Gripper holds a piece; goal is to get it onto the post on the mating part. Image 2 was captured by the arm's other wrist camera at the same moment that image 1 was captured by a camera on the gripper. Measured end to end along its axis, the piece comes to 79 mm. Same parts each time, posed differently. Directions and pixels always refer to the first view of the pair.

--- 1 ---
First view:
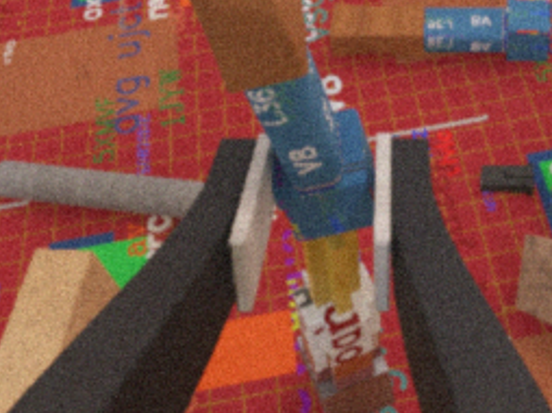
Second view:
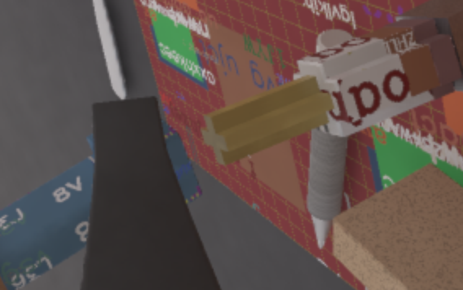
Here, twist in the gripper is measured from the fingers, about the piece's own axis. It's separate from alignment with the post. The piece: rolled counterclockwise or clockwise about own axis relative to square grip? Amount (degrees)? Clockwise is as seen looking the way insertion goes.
Counterclockwise, 8 deg

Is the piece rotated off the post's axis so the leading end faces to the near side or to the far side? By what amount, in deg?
Far side, 1 deg

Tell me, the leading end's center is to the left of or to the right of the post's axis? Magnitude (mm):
Right, 2 mm

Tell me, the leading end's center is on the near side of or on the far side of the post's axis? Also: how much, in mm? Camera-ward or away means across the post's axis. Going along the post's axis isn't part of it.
0 mm
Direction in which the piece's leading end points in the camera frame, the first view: [0.19, 0.59, 0.78]
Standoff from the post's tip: 10 mm

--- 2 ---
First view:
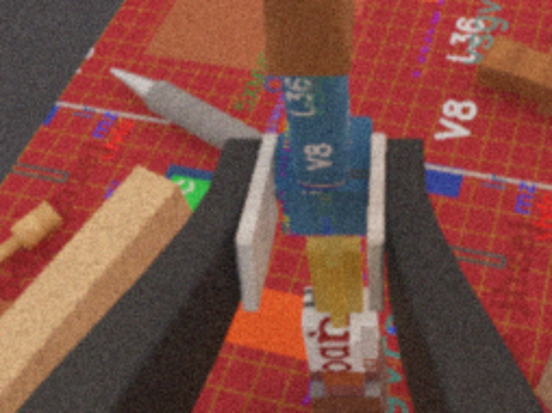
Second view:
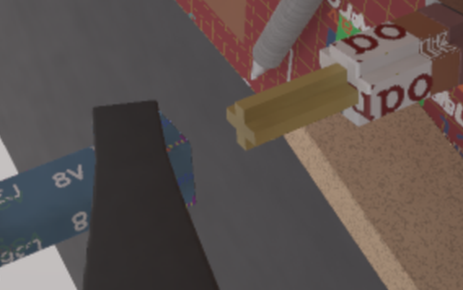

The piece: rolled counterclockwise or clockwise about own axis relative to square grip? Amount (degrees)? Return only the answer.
0 deg

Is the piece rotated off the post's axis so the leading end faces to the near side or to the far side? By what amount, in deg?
0 deg

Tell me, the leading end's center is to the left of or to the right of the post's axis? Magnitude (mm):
0 mm

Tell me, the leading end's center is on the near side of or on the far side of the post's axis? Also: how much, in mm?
0 mm
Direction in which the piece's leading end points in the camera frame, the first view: [0.00, 0.63, 0.77]
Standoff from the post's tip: 17 mm

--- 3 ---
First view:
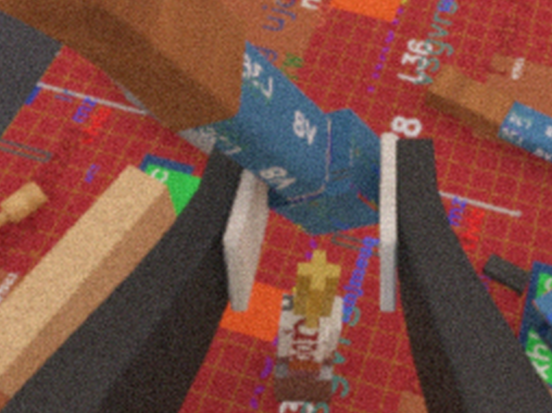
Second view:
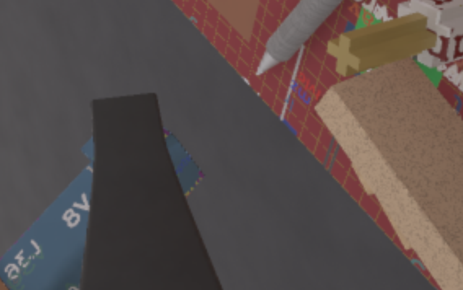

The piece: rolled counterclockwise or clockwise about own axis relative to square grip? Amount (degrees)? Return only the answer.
0 deg

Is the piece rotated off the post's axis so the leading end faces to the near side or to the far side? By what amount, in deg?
Far side, 10 deg

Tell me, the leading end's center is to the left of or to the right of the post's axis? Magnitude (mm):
Right, 3 mm

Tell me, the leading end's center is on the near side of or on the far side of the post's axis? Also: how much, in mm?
Near side, 12 mm
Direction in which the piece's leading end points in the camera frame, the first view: [0.43, 0.45, 0.78]
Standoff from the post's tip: 63 mm

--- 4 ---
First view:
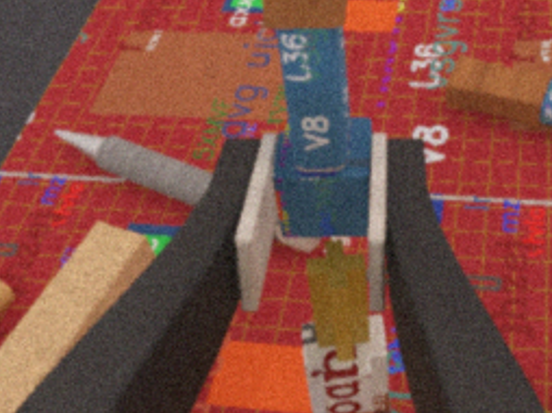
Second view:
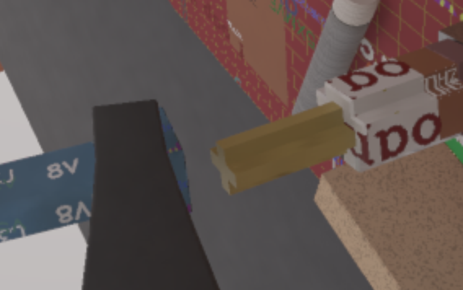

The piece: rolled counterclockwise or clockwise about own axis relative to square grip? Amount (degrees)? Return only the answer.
0 deg

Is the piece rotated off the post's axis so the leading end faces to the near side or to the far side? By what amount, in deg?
Near side, 9 deg

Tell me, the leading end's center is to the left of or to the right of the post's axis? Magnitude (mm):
0 mm

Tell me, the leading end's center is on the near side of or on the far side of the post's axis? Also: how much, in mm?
Far side, 9 mm
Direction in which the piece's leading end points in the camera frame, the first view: [0.03, 0.79, 0.61]
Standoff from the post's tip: 7 mm
